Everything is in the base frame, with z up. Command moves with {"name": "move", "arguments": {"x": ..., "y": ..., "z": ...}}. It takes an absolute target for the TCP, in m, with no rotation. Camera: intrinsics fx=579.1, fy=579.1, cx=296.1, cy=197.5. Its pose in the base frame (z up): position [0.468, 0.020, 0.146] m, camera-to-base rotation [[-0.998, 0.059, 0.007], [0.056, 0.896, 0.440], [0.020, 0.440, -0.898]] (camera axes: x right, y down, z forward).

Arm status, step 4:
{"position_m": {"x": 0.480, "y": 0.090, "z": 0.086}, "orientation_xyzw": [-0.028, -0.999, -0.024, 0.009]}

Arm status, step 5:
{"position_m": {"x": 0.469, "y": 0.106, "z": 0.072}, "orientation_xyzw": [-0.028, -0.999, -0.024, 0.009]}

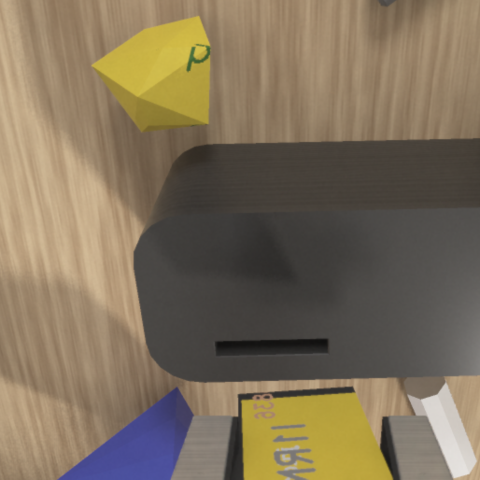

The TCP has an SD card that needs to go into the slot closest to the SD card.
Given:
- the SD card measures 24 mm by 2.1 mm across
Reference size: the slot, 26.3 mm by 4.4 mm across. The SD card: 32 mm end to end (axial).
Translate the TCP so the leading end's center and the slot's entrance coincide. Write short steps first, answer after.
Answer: Now at {"x": 0.469, "y": 0.106, "z": 0.072}
Move by {"x": 0.005, "y": 0.001, "z": -0.016}
x: 0.469 + 0.005 = 0.474
y: 0.106 + 0.001 = 0.107
z: 0.072 - 0.016 = 0.056
Answer: {"name": "move", "arguments": {"x": 0.474, "y": 0.107, "z": 0.056}}
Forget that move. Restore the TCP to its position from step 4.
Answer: {"name": "move", "arguments": {"x": 0.480, "y": 0.090, "z": 0.086}}
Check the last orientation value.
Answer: [-0.028, -0.999, -0.024, 0.009]
